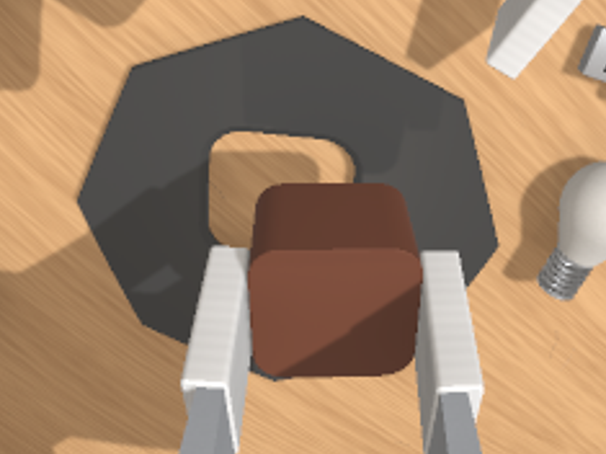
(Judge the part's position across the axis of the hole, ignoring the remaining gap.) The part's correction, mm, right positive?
-12.9 mm
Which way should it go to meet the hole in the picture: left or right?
Left
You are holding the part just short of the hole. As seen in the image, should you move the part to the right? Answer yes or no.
No
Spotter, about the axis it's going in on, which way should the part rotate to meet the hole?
Clockwise
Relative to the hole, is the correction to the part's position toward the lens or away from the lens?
Away from the lens
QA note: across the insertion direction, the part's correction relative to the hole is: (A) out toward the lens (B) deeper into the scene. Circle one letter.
B
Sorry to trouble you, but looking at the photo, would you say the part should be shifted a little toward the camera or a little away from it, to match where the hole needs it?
away
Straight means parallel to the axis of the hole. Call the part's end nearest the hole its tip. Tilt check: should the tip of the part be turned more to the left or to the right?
right
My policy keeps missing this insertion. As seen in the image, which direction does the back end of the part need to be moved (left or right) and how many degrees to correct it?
Left, 3.6 degrees
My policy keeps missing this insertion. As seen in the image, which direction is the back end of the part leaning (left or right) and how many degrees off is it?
Right, 3.6 degrees
